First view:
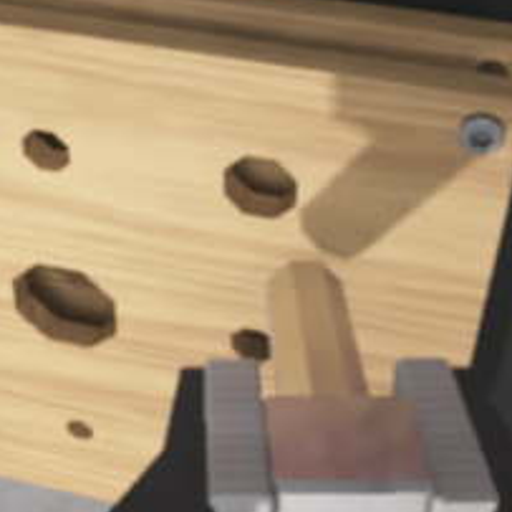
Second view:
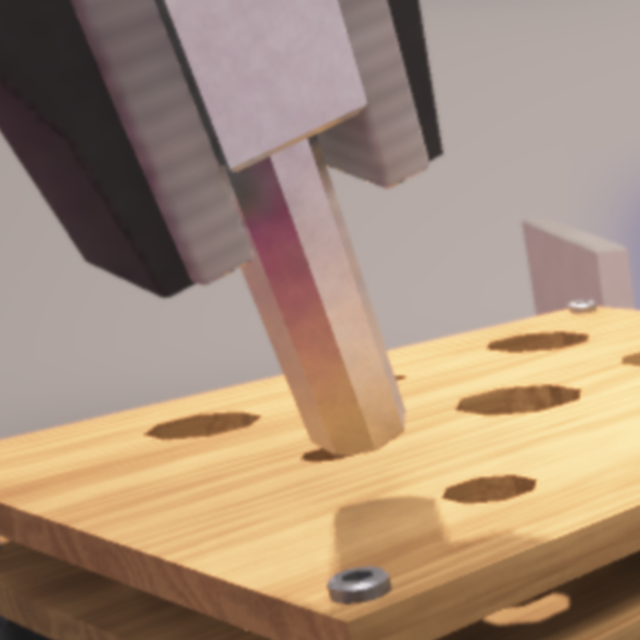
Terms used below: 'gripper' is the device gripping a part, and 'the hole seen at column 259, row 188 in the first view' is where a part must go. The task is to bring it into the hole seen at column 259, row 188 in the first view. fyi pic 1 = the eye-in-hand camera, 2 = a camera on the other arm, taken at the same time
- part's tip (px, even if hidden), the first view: (302, 290)
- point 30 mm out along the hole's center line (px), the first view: (207, 324)
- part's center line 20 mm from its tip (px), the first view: (316, 364)
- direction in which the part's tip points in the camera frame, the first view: [0.00, -0.47, 0.88]
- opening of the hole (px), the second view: (490, 488)
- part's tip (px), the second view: (361, 431)
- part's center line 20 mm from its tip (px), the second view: (308, 285)
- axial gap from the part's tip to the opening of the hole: 8.4 mm
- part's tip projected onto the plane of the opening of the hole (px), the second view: (375, 495)
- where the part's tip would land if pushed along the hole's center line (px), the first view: (313, 254)
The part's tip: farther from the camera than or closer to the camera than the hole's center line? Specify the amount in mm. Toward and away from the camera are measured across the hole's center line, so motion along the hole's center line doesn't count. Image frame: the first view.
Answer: 9.5 mm farther
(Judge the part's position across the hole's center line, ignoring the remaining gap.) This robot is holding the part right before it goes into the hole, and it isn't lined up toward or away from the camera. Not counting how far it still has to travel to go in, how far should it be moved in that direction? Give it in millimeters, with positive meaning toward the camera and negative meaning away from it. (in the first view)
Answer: +9.5 mm
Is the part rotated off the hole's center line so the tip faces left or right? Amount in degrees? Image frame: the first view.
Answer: 13° left
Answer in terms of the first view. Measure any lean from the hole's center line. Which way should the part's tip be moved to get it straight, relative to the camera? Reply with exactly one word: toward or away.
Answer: toward
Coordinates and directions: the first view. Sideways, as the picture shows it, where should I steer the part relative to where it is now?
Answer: Further left
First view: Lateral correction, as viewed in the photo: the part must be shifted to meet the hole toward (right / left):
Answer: Left
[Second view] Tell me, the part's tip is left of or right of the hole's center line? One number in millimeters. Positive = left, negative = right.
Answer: 14.0
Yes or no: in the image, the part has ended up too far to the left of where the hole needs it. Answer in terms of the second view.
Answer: Yes
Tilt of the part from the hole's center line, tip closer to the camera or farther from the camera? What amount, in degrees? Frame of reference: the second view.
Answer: 21° farther
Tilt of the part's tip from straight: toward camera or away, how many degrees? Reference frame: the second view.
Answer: Away, 21°
